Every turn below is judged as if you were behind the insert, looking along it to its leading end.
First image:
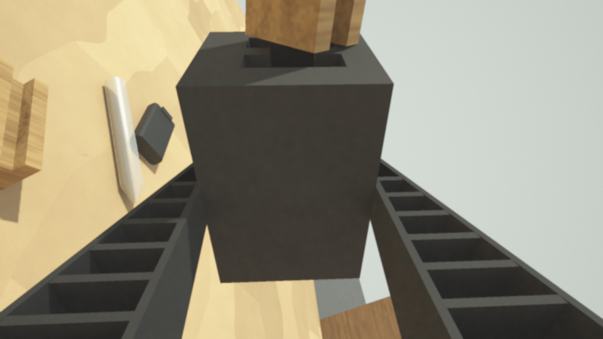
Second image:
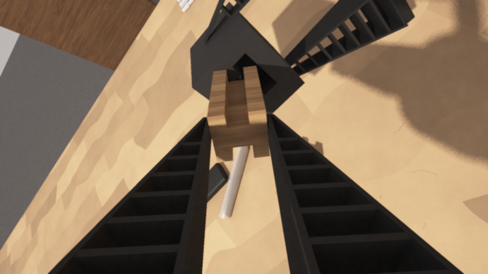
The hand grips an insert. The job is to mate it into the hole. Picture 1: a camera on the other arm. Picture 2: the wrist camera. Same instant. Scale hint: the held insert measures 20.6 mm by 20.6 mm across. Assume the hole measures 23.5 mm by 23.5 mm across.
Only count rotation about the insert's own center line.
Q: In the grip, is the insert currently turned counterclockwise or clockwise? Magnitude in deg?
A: 5° counterclockwise
